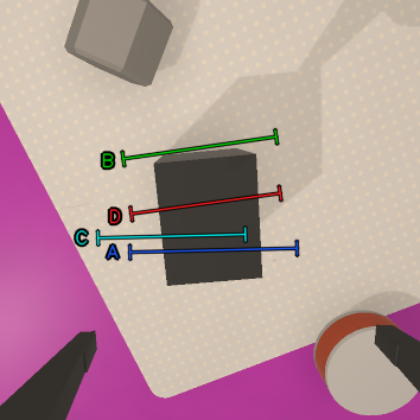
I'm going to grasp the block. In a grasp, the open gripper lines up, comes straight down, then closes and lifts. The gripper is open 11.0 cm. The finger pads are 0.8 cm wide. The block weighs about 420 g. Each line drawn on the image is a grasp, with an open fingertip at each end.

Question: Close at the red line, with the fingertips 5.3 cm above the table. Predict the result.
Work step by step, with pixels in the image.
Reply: Open fingertips: (131, 213) and (280, 193)
Way in: clear.
The fingers overlap it by 4.1 cm from their tips.
Width at the pads: 6.2 cm
Once gripped, the pads press on it head-on.
Weight: about 420 g
Center of mass: (206, 208), 0.5 cm horizontally from the middle of where it's gripped
The pads can hold that.
Answer: It's held firmly, and lifts cleanly.
